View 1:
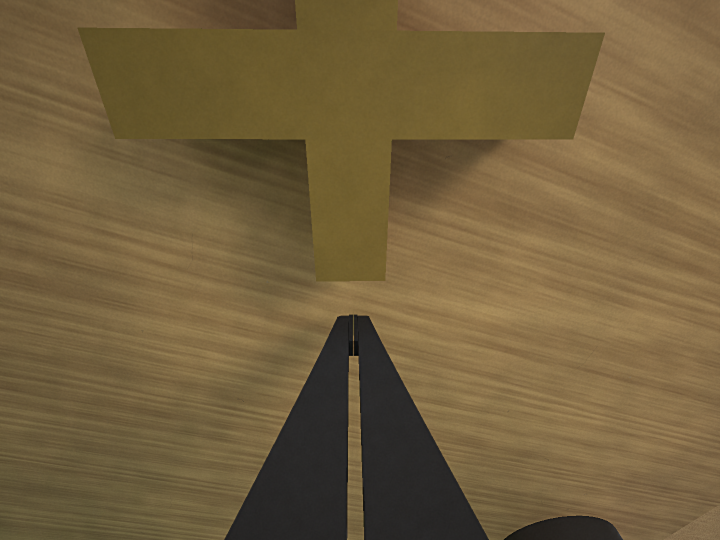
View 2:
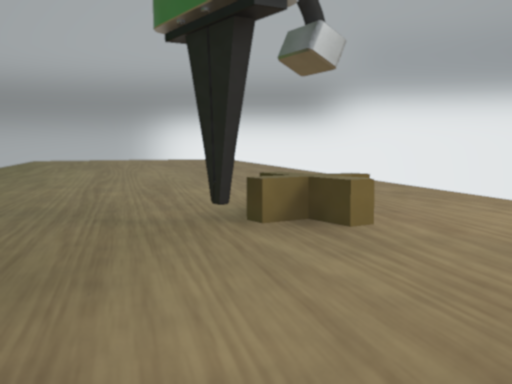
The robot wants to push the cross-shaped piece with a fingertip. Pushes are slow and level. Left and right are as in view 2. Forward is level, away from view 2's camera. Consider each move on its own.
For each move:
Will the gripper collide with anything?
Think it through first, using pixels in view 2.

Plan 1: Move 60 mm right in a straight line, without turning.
Path of the gripper's tip: [220, 204] to [315, 203]
Height above the table: 13 mm to 13 mm
After 27 mm, a finger hits the cross-shaped piece at [260, 178].
Answer: Yes.

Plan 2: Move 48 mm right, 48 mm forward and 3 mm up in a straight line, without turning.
Path of the gripper's tip: [220, 204] to [292, 192]
Height above the table: 13 mm to 16 mm
After 24 mm, a finger hits the cross-shaped piece at [247, 177].
Answer: Yes.

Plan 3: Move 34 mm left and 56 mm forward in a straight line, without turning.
Path of the gripper's tip: [220, 204] to [178, 195]
Height above the table: 13 mm to 13 mm
Nothing is in the way.
Answer: No.

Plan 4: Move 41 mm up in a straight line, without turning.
Path of the gripper's tip: [220, 204] to [219, 137]
Height above the table: 13 mm to 55 mm
Nothing is in the way.
Answer: No.

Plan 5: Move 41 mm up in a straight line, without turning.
Path of the gripper's tip: [220, 204] to [219, 138]
Height above the table: 13 mm to 54 mm
Nothing is in the way.
Answer: No.
